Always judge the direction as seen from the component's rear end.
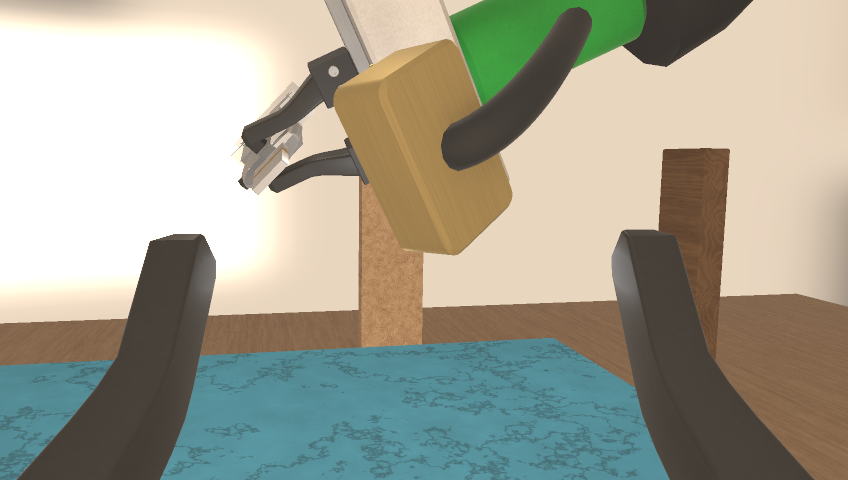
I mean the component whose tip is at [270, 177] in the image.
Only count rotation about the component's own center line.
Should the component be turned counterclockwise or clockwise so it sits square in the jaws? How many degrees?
counterclockwise, 21°

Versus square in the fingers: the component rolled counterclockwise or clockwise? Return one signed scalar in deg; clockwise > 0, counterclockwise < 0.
21
